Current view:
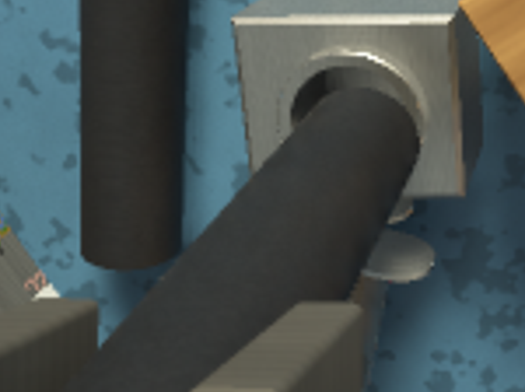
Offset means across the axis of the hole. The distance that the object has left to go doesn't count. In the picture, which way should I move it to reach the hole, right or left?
left
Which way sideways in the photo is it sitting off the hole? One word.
right
